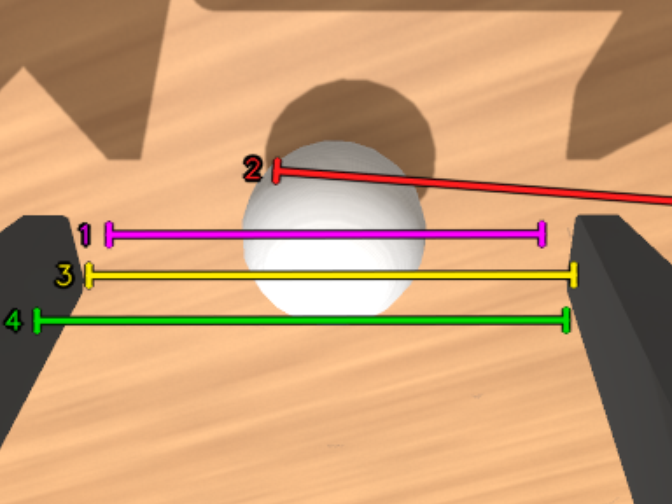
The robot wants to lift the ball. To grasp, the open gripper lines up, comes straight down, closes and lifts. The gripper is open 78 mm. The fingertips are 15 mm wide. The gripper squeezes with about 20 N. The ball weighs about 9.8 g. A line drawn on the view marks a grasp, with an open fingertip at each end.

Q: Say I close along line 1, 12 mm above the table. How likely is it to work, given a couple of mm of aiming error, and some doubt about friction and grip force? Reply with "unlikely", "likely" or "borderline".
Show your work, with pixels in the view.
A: Open fingertips: [109, 234] and [541, 234]
Way in: clear.
The fingers overlap it by 20 mm from their tips.
Width at the pads: 30 mm
Once gripped, the pads press on it head-on.
Weight: about 9.8 g
Center of mass: [334, 231], 3 mm horizontally from the middle of where it's gripped
The pads can hold that.
Answer: likely
